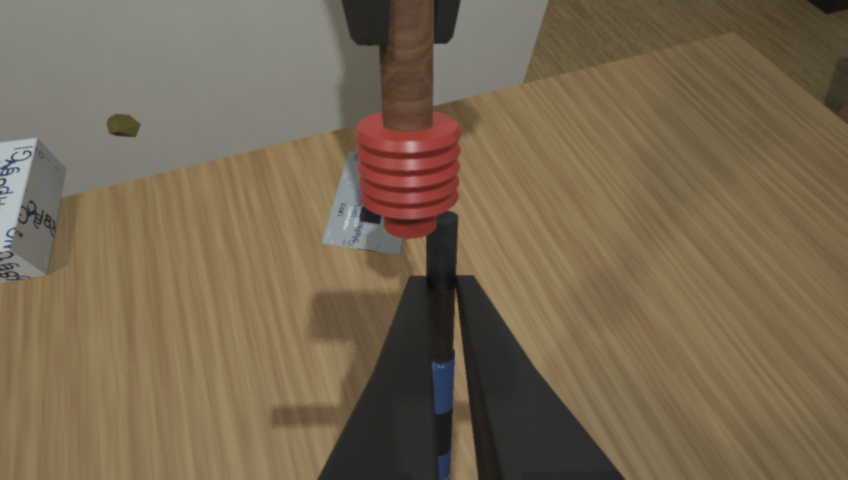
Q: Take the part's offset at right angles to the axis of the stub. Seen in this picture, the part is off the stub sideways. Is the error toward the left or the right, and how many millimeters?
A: Toward the left, 9.5 mm

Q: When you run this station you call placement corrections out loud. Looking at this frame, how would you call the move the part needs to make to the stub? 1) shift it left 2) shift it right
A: 2

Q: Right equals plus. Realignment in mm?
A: 9.5 mm

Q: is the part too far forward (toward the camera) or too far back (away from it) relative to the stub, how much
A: too far forward, 9.5 mm

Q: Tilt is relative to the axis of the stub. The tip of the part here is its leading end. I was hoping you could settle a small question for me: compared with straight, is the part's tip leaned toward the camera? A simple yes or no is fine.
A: No

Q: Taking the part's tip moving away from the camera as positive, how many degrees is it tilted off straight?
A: 4.7°

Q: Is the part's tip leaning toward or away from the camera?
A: It's leaning away from the camera.
